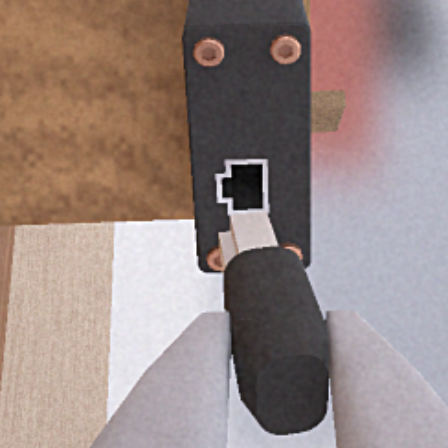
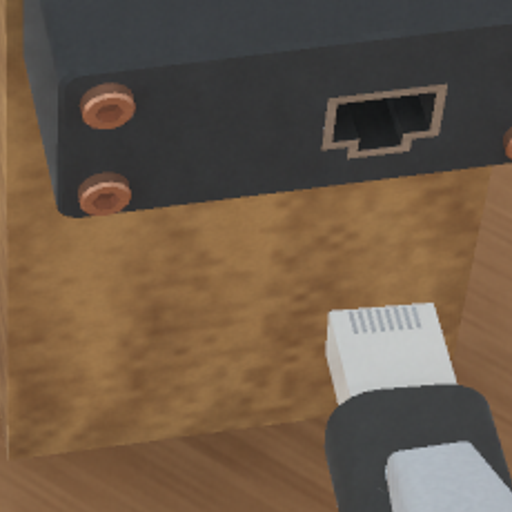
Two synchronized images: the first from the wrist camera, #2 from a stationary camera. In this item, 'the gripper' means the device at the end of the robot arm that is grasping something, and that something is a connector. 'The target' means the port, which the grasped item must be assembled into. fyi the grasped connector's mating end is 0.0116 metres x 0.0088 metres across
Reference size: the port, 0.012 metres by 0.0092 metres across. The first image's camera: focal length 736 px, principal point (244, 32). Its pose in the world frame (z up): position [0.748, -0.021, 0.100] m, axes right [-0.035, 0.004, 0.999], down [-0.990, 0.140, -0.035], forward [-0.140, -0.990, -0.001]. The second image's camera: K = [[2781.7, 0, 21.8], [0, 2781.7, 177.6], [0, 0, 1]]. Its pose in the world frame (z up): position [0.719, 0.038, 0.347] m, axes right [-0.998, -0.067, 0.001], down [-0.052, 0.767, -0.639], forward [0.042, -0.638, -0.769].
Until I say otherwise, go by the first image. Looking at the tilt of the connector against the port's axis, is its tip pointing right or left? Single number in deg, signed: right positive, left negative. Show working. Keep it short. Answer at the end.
Tip at (249, 240)
30 mm back along its center line: (281, 357)
If it were straight, that would be at (253, 370)
The difference has a component of 29.2 px right
At about 6.98 px/mm, that's 29.2 / 6.98 = 4.2 mm
Its rear end leans asin(4.2 / 30) = 8° that way, so its tip points left
Answer: -8
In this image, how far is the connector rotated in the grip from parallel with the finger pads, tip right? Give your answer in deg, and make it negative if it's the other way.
-10
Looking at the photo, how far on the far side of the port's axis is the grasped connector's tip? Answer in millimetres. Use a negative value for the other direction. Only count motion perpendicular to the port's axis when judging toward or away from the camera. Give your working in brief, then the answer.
The first image: tip at (249, 240), port at (247, 187)
The second image: tip at (378, 326), port at (384, 117)
Let g be the gap along the axis, d the offset away from the first image's camera, and s the offset to the right in the first image
s ≈ 0.1 mm
In the first image it looks 9.5 mm out along the axis: 0.54 g + 0.84 d = 9.5
In the second image it looks 21.9 mm out along the axis: 0.78 g + 0.19 d - 0.59 s = 21.9
Solving: g = 30.1 mm, d = -8.0 mm
Answer: -8.0
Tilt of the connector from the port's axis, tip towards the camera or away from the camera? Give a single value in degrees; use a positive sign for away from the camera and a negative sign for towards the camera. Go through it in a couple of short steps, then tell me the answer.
If it were straight, the connector would be seen about 37° from end-on
It's seen about 34° from end-on
Its rear end leans 37 - 34 = 3° towards the camera, so its tip points away from the camera
Answer: 3
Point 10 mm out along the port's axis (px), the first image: (248, 213)
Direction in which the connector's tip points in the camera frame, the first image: [-0.15, -0.29, 0.94]
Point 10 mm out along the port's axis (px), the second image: (405, 181)
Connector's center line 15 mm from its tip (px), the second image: (405, 426)
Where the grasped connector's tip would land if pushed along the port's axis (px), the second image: (317, 124)
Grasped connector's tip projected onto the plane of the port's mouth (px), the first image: (246, 155)
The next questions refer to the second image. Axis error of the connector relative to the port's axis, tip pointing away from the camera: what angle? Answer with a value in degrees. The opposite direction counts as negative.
9
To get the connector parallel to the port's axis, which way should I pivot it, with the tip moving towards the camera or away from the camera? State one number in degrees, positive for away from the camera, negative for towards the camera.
-9
